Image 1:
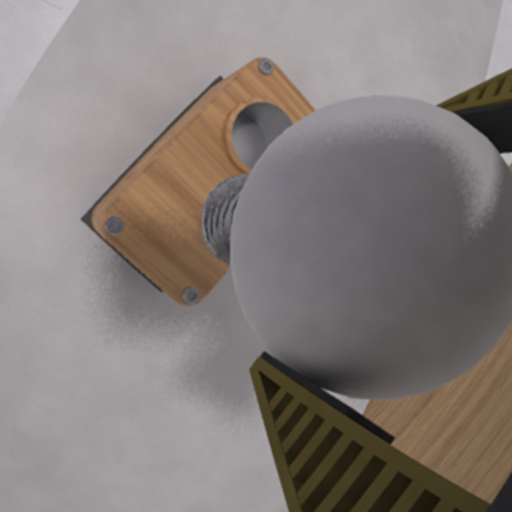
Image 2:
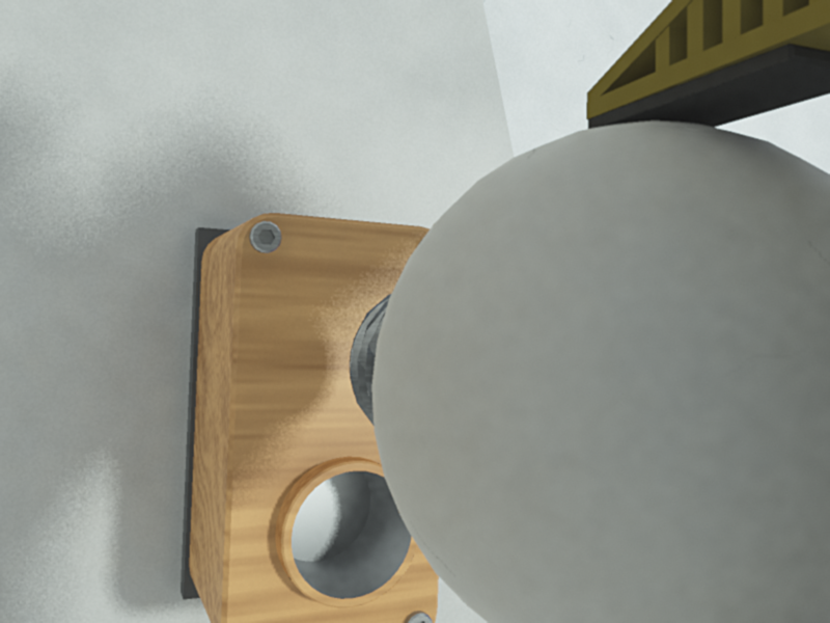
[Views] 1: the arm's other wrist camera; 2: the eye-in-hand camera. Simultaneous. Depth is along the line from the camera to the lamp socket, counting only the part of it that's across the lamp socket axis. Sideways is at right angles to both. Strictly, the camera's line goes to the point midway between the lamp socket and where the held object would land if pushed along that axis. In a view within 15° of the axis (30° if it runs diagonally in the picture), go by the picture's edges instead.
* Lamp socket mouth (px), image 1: [264, 136]
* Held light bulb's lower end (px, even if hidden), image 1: [242, 219]
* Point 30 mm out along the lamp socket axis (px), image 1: [306, 125]
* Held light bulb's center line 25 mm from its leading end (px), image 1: [287, 229]
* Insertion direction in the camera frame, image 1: [-0.40, 0.00, 0.92]
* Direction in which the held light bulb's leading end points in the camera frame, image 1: [-0.42, -0.04, 0.91]
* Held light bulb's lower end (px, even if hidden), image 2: [420, 364]
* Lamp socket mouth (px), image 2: [353, 534]
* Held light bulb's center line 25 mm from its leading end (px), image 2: [488, 373]
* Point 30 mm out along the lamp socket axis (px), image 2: [410, 581]
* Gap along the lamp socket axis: 35.9 mm
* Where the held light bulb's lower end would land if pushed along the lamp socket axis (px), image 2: [350, 353]
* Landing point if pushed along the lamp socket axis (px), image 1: [202, 215]

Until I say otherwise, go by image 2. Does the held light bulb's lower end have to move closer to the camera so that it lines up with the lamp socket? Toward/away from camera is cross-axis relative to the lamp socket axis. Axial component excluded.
No

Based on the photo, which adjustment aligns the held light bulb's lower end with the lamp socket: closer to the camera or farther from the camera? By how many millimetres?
18.4 mm farther

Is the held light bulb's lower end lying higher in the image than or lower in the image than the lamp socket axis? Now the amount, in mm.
32.9 mm higher

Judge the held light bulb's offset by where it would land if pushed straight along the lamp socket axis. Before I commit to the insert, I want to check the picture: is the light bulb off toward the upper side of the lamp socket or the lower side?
It's off toward the upper side in the picture.

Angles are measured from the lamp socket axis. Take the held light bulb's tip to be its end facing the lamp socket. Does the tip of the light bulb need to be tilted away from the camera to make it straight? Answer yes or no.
no
